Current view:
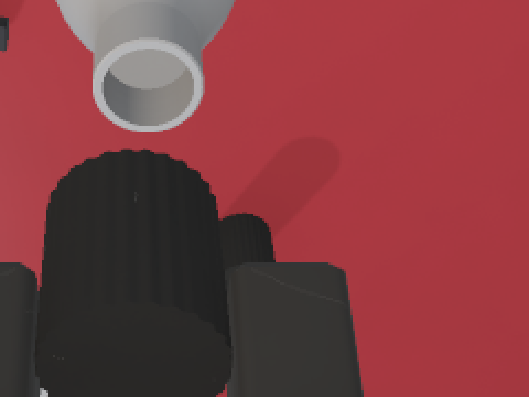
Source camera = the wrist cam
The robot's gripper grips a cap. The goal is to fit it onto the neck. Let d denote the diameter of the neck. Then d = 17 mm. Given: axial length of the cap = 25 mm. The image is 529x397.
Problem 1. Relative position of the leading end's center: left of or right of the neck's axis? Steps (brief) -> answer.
Leading end at (132, 216), neck at (148, 88)
Gap along the axis ≈ 28.3 mm
Pushed straight on, it lands at (132, 90)
Its miss has a component of 16.4 px left
Scale that way ≈ 6.6 px/mm
Offset = 16.4 / 6.6 = 2.5 mm
Answer: Left
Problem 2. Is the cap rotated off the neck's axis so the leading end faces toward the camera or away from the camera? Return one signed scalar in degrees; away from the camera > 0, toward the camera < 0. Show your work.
If it were straight, the cap would be seen about 42° from end-on
It's seen about 42° from end-on
Its rear end leans 42 - 42 = 0°
Answer: 0
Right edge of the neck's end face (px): (204, 88)
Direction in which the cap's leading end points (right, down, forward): [-0.01, -0.72, 0.69]
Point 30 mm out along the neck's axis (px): (151, 224)
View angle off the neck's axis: 35°
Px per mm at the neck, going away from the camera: 5.6
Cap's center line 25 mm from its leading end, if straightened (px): (132, 368)
